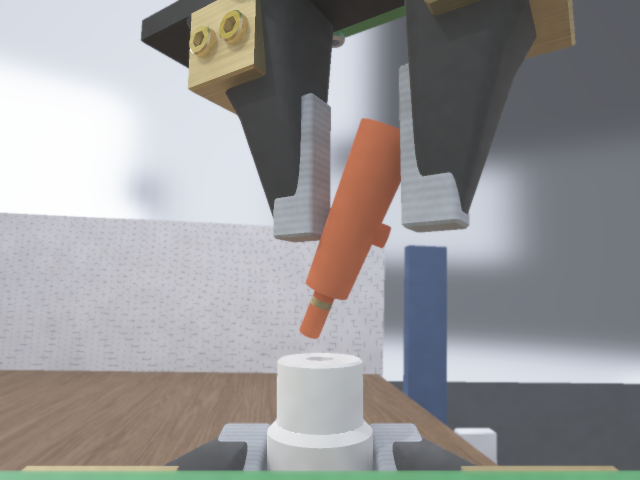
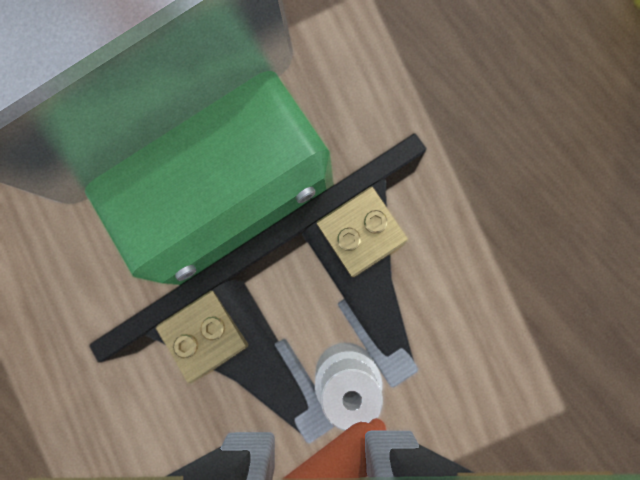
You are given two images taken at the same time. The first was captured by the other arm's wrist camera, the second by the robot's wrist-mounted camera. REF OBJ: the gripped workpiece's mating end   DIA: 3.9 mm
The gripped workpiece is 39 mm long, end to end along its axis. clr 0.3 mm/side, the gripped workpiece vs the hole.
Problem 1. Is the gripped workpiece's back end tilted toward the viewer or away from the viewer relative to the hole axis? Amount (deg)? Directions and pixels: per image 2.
9° toward
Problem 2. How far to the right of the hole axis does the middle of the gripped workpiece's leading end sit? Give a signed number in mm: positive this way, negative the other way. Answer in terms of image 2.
3.9
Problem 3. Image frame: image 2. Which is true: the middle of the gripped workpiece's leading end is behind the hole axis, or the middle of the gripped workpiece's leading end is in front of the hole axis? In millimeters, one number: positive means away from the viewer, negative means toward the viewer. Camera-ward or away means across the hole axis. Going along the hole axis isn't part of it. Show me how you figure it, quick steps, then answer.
Image 2: tip at [377, 427], hole at [352, 400]
Image 1: tip at [309, 333], hole at [319, 358]
Let g be the gap along the axis, d the offset away from image 2's camera, and s the offset to the right in image 2
s ≈ 3.9 mm
In image 2 it looks 6.5 mm out along the axis: 0.33 g + 0.94 d - 0.05 s = 6.5
In image 1 it looks 4.4 mm out along the axis: 0.99 g + 0.14 d + 0.04 s = 4.4
Solving: g = 3.5 mm, d = 5.9 mm
Answer: 5.9
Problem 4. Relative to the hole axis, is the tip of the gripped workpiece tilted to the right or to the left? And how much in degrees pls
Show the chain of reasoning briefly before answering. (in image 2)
Tip at [377, 427]
20 mm back along its center line: [342, 465]
If it were straight, that would be at [394, 474]
The difference has a component of 47.7 px to the left
At about 5.69 px/mm, that's 47.7 / 5.69 = 8.4 mm
Its back end leans asin(8.4 / 20) = 25° that way, so its tip points to the right
Answer: 25° right
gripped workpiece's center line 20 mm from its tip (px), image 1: [348, 233]
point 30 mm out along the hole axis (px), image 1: [319, 184]
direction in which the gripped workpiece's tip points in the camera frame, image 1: [-0.36, 0.92, 0.15]
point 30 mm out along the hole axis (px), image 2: [367, 466]
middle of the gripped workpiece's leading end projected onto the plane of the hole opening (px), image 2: [375, 420]
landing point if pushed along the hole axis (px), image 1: [308, 353]
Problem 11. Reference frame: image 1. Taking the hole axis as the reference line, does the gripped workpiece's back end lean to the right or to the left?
right
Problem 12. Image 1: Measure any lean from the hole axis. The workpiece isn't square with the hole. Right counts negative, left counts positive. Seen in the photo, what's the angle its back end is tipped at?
-21°
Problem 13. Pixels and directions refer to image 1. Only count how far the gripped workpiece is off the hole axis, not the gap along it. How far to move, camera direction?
6.8 mm toward the camera.
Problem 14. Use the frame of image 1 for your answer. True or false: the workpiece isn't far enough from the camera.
False
